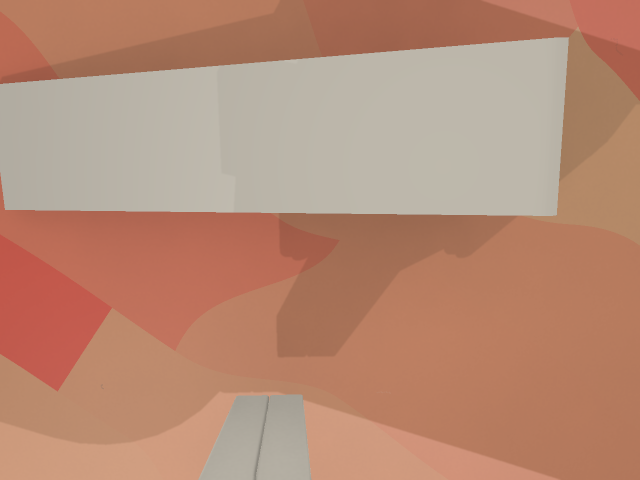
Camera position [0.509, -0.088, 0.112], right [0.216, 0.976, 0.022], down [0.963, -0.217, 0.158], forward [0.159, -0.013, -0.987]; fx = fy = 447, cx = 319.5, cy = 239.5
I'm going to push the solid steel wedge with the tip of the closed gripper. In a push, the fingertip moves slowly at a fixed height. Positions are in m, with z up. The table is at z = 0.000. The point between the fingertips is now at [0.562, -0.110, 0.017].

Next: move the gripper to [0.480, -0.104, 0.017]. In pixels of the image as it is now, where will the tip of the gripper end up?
[200, 44]

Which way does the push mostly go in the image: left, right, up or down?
up

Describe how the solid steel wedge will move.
It slides, and turns clockwise by about 45° (seen from above).
